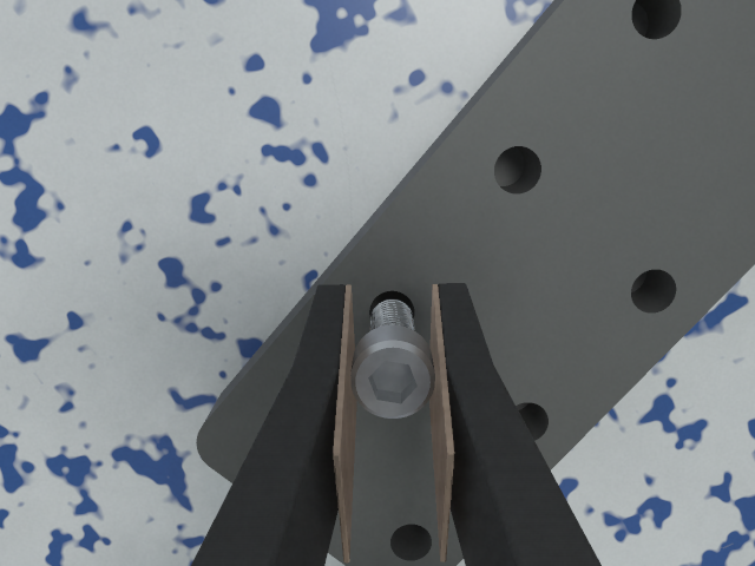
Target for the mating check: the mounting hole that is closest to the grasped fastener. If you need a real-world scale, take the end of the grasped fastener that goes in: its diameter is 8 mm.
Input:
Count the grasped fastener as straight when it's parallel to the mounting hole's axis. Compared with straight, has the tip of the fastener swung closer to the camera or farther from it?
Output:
closer
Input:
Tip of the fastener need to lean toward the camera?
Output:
No
